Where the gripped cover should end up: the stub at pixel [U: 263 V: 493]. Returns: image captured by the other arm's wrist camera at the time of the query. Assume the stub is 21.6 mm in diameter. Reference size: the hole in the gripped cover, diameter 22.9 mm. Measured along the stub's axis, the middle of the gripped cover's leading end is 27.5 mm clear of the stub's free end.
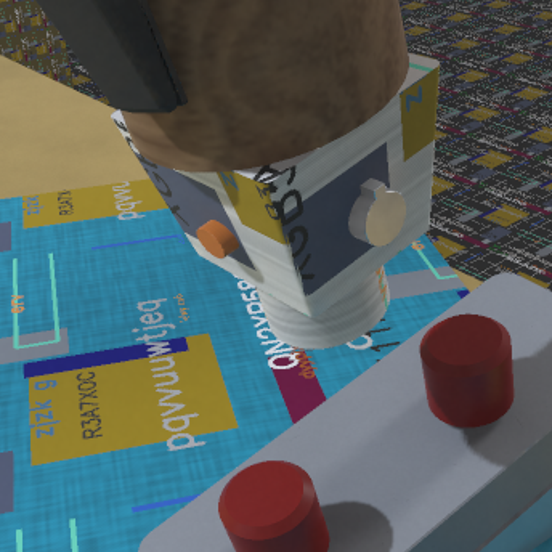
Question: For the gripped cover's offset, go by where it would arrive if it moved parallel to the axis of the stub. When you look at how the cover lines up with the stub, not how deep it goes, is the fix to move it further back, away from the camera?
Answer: No
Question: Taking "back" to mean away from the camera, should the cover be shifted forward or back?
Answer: forward
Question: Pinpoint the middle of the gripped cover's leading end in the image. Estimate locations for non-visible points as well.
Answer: (328, 307)
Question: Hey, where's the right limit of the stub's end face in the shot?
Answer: (302, 481)
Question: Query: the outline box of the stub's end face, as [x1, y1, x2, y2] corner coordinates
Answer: [224, 461, 303, 526]
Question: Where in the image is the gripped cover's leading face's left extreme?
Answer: (269, 326)
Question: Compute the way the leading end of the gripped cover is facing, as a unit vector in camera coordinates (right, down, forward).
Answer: [0.24, 0.67, 0.70]
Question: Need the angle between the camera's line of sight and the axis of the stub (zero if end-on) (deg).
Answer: 40
